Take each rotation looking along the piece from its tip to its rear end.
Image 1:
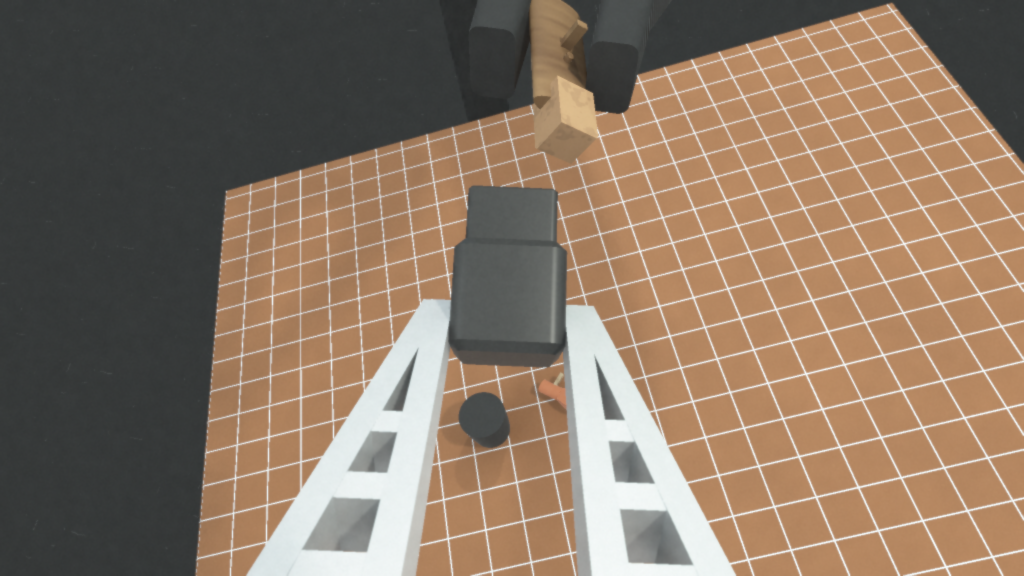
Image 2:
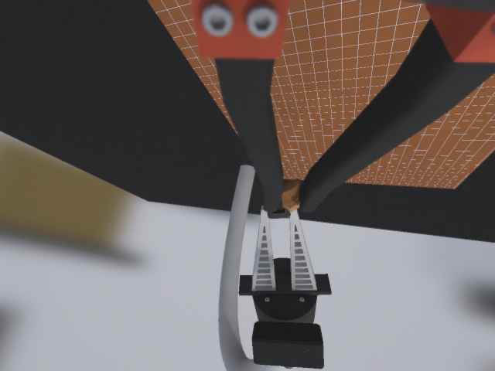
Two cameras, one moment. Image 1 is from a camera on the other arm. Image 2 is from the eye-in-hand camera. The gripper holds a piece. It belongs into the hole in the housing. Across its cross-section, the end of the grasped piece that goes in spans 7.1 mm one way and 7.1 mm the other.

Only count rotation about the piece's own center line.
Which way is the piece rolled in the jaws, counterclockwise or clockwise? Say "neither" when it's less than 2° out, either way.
Clockwise
